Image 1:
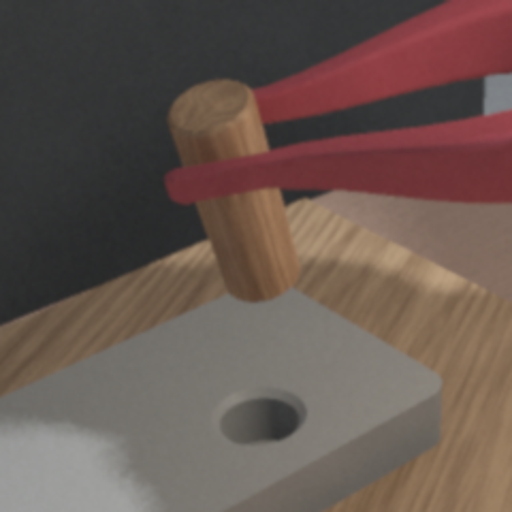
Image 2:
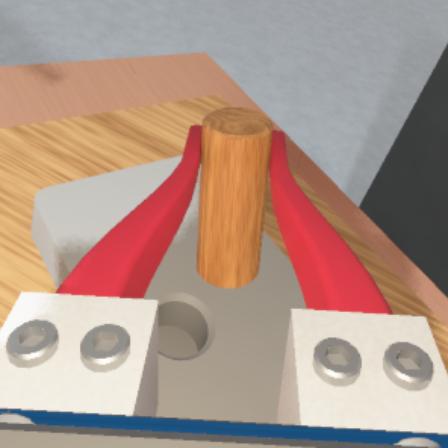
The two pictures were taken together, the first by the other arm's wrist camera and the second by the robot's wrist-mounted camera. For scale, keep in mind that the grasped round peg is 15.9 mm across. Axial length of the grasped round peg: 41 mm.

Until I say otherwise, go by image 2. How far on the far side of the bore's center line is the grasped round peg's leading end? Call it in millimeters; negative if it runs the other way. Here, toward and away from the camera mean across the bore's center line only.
-2

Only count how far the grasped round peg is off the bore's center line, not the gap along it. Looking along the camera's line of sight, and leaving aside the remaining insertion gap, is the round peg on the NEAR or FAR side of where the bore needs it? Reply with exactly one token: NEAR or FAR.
NEAR

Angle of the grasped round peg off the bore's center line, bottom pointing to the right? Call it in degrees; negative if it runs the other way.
14

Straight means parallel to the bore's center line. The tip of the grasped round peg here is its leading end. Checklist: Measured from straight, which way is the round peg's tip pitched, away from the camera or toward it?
The tip is pitched 5° toward the camera.

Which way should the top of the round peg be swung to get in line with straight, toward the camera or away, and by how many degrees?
Toward the camera, 5°
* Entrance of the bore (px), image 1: (258, 415)
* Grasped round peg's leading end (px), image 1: (263, 277)
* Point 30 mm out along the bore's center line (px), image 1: (246, 296)
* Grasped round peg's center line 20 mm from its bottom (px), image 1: (239, 200)
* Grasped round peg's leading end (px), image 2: (227, 267)
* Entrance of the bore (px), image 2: (179, 324)
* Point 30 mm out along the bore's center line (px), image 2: (205, 254)
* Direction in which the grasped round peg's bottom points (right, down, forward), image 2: [-0.07, 0.92, 0.38]
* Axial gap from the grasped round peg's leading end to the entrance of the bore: 31 mm
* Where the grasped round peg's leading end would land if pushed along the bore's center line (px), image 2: (198, 339)
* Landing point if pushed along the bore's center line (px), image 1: (274, 398)
